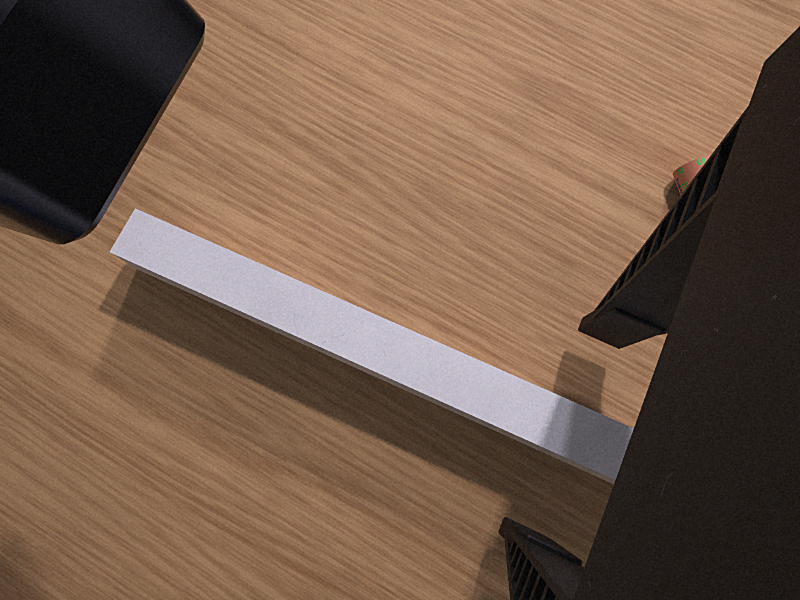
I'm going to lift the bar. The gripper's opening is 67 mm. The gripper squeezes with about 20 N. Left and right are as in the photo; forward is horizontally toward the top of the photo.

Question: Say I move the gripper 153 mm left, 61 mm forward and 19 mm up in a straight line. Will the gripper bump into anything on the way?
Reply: No
